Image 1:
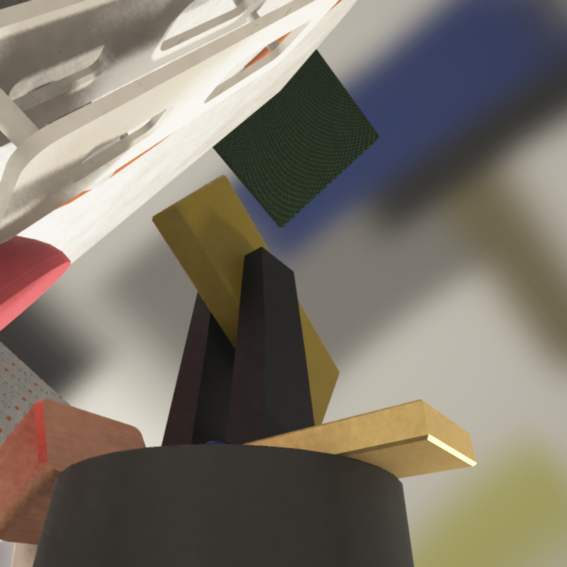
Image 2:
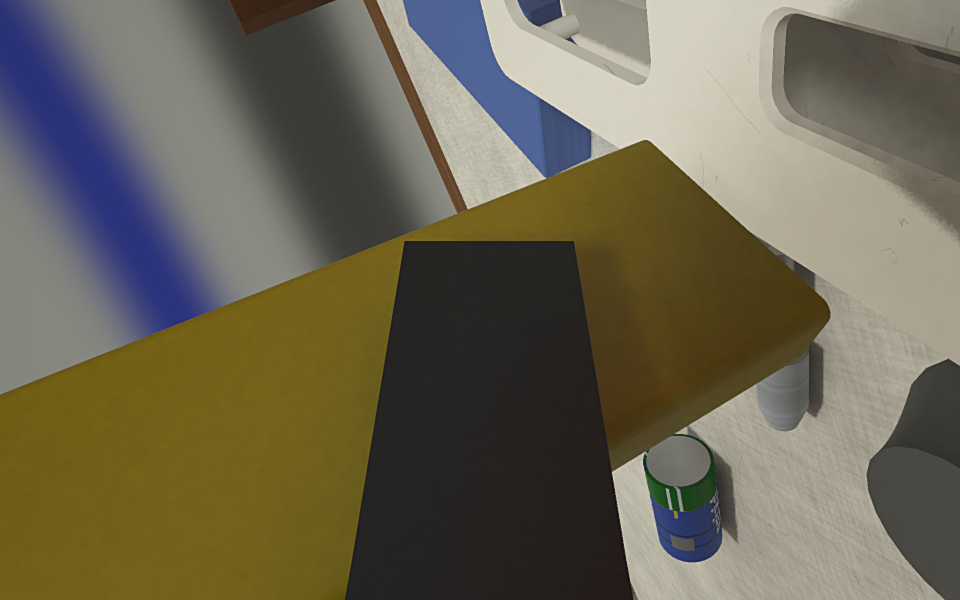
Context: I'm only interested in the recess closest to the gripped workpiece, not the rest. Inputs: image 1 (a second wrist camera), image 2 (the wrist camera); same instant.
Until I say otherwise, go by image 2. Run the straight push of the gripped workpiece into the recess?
Not yet. Swing the gripped workpiece's back end 10° away from the camera, pivoting on its tip. Turn it 18° counterclockwise, as seen from its back end. Move the gripped workpiece 5.1 mm up in the image and 4.6 mm toward the camera. Then guide it straight in.

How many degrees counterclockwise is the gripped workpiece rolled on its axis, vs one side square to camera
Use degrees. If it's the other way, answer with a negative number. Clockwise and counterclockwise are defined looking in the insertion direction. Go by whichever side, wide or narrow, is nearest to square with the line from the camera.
+27
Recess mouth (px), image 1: x=124, y=143
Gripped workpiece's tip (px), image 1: x=190, y=194
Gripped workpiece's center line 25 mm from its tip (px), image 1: x=240, y=276
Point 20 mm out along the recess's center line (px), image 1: x=178, y=204
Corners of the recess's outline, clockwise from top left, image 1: x=85, y=158, x=174, y=105, x=154, y=131, x=70, y=185
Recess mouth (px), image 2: x=875, y=106
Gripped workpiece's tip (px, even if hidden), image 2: x=718, y=242
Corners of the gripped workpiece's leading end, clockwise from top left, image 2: x=648, y=139, x=833, y=307, x=795, y=355, x=632, y=193
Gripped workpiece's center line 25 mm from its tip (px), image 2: x=517, y=341
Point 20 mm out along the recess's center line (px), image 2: x=716, y=186
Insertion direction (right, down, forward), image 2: [0.88, -0.44, 0.18]
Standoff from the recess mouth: 20.0 mm
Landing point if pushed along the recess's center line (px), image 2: x=867, y=164
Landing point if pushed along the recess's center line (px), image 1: x=133, y=129
